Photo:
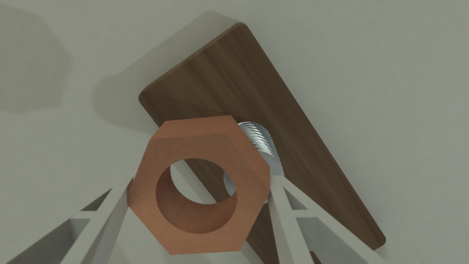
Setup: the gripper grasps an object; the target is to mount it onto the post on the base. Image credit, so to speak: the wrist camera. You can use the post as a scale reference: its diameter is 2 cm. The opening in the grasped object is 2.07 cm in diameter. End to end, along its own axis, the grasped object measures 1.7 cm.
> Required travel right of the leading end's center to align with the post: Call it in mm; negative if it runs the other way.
14
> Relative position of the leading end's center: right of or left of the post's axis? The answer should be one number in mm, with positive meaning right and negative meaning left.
-14
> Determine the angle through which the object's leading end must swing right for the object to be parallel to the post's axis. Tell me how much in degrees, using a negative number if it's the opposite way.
-6
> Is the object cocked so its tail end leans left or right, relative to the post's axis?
left
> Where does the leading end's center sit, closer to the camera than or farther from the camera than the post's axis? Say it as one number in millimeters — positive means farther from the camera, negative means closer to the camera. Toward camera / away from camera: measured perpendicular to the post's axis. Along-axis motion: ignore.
-9
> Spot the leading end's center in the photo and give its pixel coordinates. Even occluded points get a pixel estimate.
(205, 171)
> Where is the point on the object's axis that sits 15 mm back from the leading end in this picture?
(197, 193)
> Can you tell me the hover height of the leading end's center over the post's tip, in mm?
13 mm
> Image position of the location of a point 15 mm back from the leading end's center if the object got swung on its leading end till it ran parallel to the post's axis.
(204, 194)
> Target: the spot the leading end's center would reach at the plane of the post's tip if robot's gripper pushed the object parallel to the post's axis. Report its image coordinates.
(207, 156)
